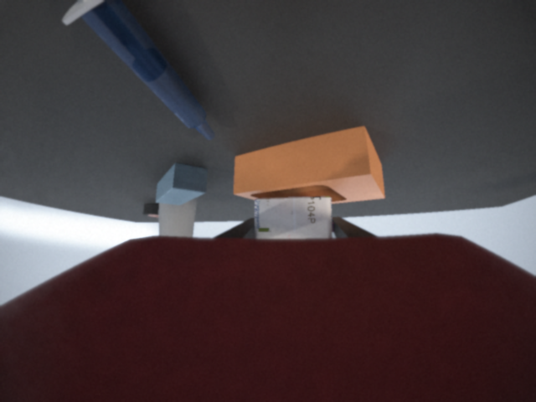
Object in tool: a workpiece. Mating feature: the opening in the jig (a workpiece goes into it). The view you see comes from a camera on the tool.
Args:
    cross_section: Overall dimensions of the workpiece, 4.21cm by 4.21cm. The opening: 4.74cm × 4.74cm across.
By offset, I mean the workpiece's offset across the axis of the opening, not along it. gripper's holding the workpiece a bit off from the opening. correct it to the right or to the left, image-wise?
to the right
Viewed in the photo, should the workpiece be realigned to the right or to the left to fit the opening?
Right
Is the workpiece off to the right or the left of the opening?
It's off to the left.
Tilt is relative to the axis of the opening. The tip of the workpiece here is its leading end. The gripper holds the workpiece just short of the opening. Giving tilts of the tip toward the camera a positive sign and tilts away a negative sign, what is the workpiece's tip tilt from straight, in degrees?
+4°
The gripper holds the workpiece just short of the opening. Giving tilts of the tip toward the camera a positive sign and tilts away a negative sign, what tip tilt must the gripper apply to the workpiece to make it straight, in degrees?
-4°
